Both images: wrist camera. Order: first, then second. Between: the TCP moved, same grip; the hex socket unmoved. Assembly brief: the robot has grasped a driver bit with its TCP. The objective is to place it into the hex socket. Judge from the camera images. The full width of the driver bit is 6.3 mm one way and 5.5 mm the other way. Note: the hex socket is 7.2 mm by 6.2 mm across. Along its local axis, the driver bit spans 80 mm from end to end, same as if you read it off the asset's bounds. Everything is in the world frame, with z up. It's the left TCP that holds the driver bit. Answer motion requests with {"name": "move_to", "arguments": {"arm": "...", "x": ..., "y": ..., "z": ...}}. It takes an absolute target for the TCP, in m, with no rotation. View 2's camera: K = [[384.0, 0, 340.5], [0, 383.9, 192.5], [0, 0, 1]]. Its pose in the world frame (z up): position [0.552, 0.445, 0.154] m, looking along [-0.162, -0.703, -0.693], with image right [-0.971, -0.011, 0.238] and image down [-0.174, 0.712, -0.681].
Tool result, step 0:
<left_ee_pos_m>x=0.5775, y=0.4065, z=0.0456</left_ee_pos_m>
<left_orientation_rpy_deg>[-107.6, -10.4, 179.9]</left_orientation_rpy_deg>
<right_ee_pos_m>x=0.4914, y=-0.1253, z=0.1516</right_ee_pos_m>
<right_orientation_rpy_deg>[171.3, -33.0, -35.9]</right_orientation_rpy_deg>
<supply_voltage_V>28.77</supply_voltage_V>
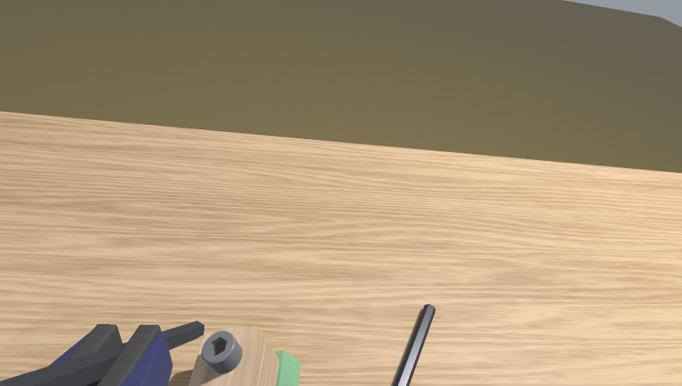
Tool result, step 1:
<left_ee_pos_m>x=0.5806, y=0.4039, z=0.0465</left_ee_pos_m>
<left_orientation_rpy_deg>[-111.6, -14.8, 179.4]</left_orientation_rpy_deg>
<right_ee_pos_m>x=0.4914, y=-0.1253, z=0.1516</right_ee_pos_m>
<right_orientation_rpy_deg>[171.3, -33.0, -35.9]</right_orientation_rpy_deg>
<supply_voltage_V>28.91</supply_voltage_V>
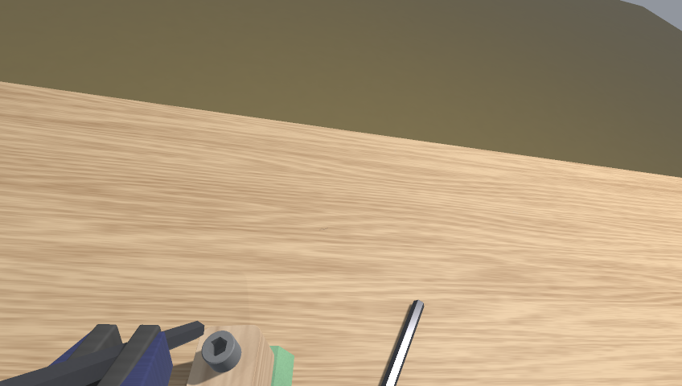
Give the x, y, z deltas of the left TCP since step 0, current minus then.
x=0.0031, y=-0.0026, z=0.0009
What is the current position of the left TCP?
x=0.5806, y=0.4039, z=0.0465
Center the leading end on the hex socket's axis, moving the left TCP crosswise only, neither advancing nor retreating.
{"name": "move_to", "arguments": {"arm": "left", "x": 0.5739, "y": 0.4081, "z": 0.0489}}
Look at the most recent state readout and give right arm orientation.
[171.3, -33.0, -35.9]
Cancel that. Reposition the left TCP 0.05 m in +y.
{"name": "move_to", "arguments": {"arm": "left", "x": 0.5806, "y": 0.4539, "z": 0.0465}}
